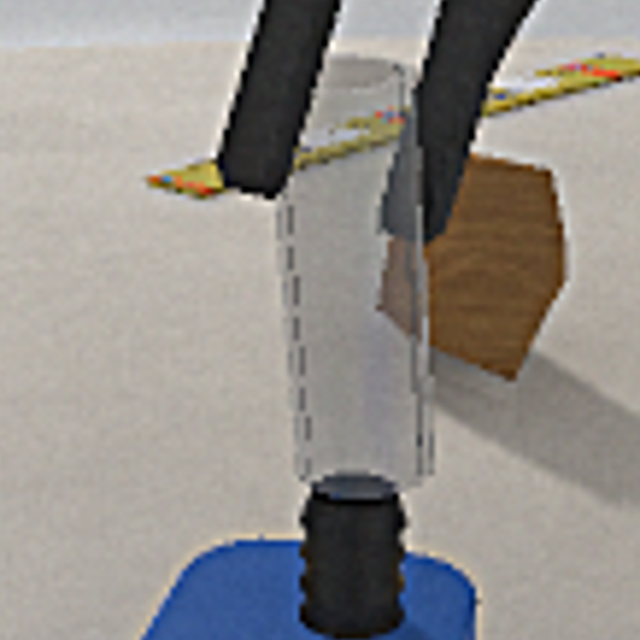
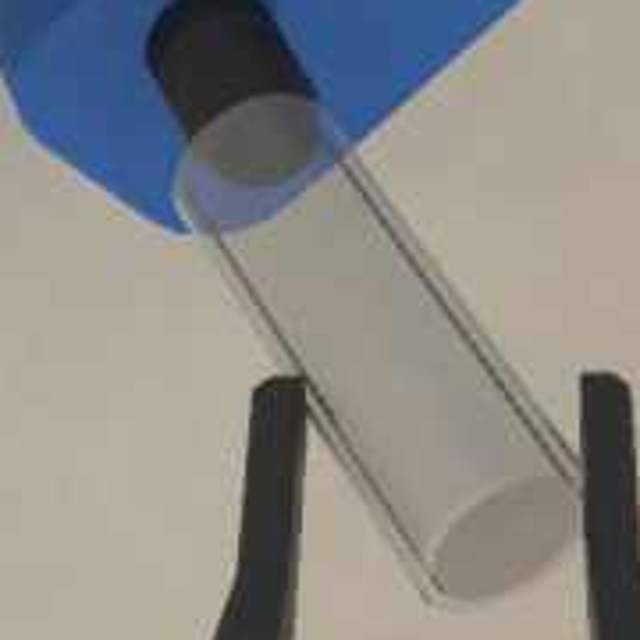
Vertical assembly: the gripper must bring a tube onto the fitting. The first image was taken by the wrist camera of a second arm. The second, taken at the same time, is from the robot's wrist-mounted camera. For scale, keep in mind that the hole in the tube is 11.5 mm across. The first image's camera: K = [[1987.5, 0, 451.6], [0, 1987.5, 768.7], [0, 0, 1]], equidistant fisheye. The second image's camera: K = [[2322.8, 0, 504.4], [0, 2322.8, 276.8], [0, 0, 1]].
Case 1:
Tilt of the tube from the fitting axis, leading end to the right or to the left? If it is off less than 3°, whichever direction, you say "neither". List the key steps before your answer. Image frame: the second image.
Leading end at [254, 164]
30 mm back along its center line: [431, 425]
If it were straight, that would be at [397, 427]
The difference has a component of 30.2 px to the right
At about 14.46 px/mm, that's 30.2 / 14.46 = 2.1 mm
Its tail end leans asin(2.1 / 30) = 4° that way, so its leading end points to the left
So: Left
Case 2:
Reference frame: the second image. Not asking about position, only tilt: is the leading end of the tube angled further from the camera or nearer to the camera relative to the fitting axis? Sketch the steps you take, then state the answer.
If it were straight, the tube would be seen about 43° from end-on
It's seen about 47° from end-on
Its tail end leans 47 - 43 = 4° further from the camera, so its leading end points nearer to the camera
So: Nearer
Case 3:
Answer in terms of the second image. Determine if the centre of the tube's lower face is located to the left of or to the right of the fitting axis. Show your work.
Leading end at [254, 164], fitting at [267, 145]
Gap along the axis ≈ 1.8 mm
Pushed straight on, it lands at [247, 151]
Its miss has a component of 20.8 px to the left
Scale that way ≈ 12.83 px/mm
Offset = 20.8 / 12.83 = 1.6 mm
So: Left
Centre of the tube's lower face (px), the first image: [366, 469]
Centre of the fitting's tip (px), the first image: [354, 490]
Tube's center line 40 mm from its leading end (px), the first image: [339, 87]
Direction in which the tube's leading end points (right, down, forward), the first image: [0.04, 0.82, 0.58]
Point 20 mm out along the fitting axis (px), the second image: [359, 309]
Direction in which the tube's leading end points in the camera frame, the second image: [-0.48, -0.63, 0.61]
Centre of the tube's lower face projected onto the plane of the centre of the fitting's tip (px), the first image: [365, 485]
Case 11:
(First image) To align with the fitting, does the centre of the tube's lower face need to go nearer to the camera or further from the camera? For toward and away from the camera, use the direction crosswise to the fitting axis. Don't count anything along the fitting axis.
Nearer
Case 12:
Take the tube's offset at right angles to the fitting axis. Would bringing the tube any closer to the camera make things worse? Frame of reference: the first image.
No
